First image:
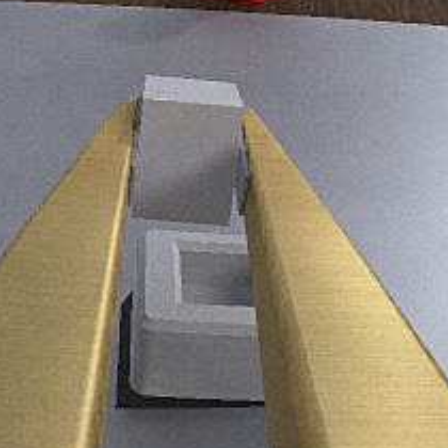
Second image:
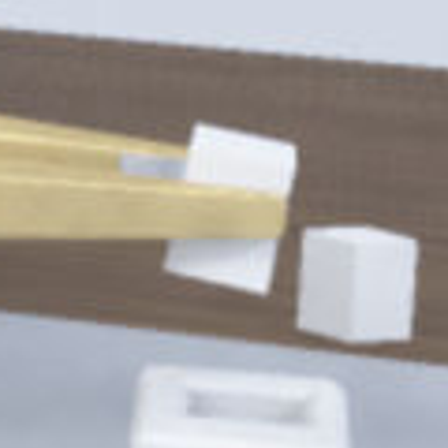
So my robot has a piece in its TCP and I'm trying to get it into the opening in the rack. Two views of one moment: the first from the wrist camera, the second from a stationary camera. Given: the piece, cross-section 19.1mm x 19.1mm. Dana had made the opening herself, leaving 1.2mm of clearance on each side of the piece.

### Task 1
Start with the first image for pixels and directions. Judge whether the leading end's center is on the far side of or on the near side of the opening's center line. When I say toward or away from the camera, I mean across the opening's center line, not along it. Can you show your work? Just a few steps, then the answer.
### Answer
The first image: leading end at (179, 204), opening at (228, 272)
The second image: leading end at (216, 268), opening at (247, 401)
Let g be the gap along the axis, d the offset away from the first image's camera, and s the offset to the right in the first image
s ≈ -12.6 mm
In the first image it looks 12.4 mm out along the axis: 0.83 g + 0.56 d + 0.02 s = 12.4
In the second image it looks -7.3 mm across the axis (right is positive): 0.99 d - 0.11 s = -7.3
Solving: g = 21.2 mm, d = -8.8 mm
Answer: Near side
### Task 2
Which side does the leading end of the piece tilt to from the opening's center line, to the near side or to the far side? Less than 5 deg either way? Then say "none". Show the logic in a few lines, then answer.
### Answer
If it were straight, the piece would be seen about 60° from end-on
It's seen about 68° from end-on
Its rear end leans 68 - 60 = 8° to the far side, so its leading end points to the near side
Answer: Near side
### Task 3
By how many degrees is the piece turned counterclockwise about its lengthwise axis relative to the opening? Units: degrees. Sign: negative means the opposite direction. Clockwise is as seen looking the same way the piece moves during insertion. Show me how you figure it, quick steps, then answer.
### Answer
Across its leading end, its midline runs from (133, 200) to (225, 208)
Matched to the opening, that would run from (133, 200) to (225, 207)
So it's rolled about 2° clockwise
Answer: -2
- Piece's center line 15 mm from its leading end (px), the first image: (187, 135)
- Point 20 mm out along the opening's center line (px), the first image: (240, 197)
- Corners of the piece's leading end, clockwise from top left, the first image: (135, 183), (222, 191), (228, 226), (131, 218)
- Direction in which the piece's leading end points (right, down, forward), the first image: [-0.09, 0.96, 0.25]
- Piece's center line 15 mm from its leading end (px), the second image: (233, 193)
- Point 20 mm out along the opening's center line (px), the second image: (254, 297)
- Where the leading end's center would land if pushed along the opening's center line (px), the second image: (209, 377)
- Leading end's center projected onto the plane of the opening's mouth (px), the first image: (169, 287)
